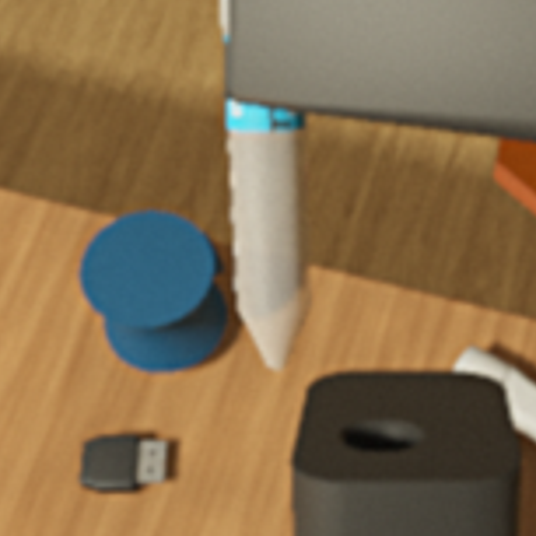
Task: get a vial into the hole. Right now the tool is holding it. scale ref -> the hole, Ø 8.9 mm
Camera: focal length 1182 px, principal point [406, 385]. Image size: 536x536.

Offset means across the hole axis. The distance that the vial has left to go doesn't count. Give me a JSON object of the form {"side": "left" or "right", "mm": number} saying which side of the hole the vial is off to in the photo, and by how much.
{"side": "left", "mm": 11.8}

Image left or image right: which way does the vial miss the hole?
Image left

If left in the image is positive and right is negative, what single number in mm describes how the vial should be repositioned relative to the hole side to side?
-11.8 mm

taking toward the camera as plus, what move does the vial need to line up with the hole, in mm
+1.8 mm
